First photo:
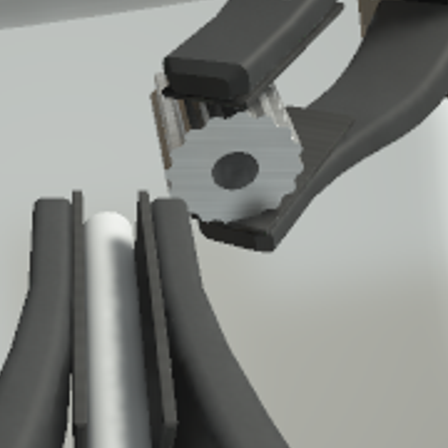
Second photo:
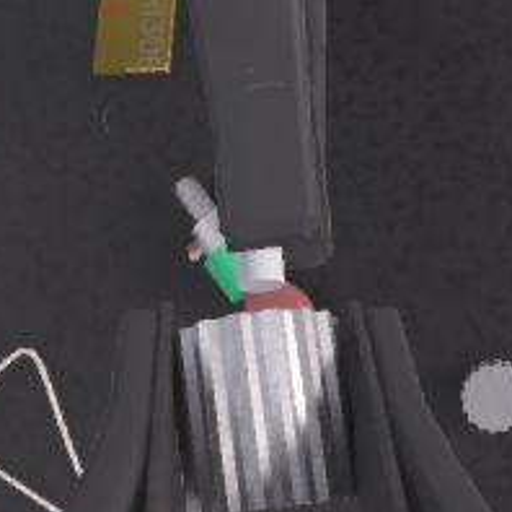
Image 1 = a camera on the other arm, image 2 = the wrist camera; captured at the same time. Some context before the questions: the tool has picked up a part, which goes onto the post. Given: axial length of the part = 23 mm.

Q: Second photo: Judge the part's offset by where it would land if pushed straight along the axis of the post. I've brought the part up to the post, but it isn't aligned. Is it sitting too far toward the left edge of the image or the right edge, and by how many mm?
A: The left edge, 1.7 mm
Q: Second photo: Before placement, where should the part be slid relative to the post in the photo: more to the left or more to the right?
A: It should be slid more to the right.
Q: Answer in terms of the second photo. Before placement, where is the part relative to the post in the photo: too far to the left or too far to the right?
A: It's too far to the left.
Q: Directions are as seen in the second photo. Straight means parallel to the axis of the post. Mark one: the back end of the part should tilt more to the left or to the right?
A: left
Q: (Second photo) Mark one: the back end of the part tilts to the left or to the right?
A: right
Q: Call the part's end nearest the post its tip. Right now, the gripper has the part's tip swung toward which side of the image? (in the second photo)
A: Left
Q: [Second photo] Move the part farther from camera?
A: Yes
